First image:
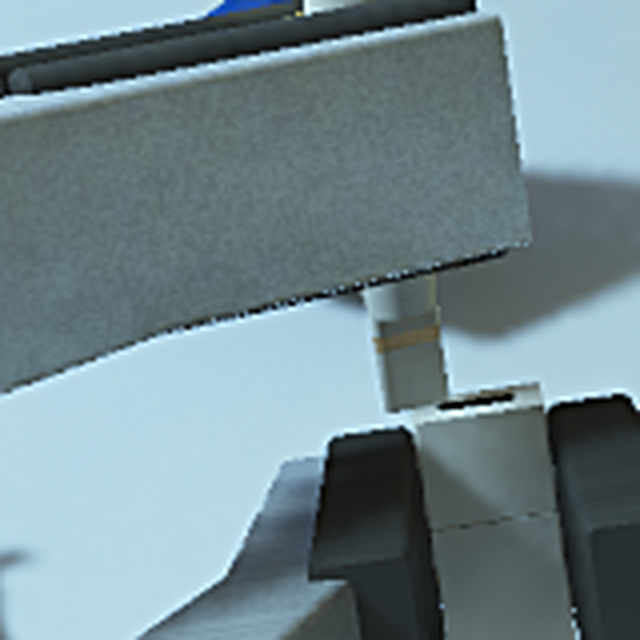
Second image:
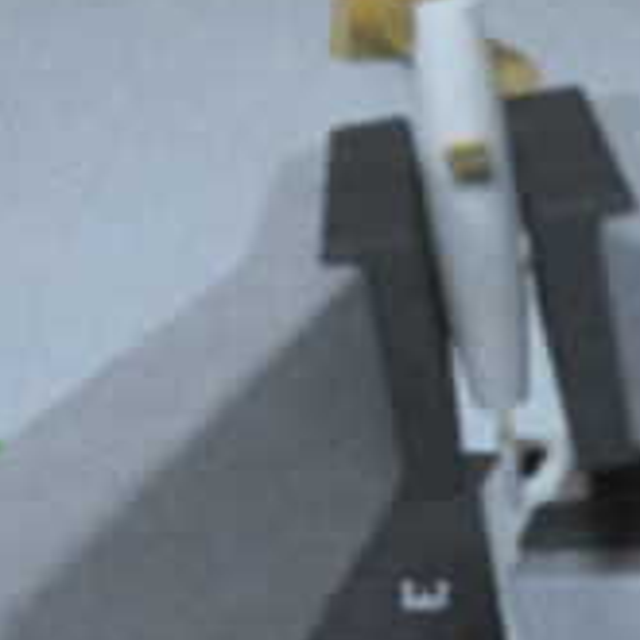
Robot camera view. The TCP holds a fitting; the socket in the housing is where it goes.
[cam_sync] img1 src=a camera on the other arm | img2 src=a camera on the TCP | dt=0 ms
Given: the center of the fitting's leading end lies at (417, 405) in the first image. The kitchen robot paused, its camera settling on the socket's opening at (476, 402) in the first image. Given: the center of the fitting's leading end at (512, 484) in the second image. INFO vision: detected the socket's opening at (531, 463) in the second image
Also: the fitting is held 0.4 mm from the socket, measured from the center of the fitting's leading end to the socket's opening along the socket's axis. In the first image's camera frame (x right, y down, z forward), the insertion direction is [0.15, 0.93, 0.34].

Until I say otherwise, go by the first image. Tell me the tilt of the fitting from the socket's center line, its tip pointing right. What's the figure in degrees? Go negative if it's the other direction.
0

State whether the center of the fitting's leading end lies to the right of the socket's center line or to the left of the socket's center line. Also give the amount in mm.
4.4 mm left

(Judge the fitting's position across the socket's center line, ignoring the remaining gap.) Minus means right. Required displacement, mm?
-4.4 mm

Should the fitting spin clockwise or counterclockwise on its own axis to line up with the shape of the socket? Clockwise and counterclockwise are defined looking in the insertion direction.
clockwise

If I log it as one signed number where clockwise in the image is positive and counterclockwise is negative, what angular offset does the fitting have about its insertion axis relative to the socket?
-19°

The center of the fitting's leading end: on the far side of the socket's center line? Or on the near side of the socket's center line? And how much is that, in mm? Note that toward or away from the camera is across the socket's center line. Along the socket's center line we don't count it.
0.5 mm to the far side
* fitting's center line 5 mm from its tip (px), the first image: (407, 342)
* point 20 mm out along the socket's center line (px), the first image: (437, 139)
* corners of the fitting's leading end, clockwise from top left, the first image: (382, 411), (446, 394), (452, 399), (388, 415)
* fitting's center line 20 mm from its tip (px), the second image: (479, 249)
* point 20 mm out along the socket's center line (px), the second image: (492, 234)
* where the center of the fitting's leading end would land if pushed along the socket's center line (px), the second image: (512, 488)
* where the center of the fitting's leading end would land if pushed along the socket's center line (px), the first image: (418, 409)

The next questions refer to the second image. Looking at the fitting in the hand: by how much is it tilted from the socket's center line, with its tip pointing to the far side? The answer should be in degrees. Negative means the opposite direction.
0
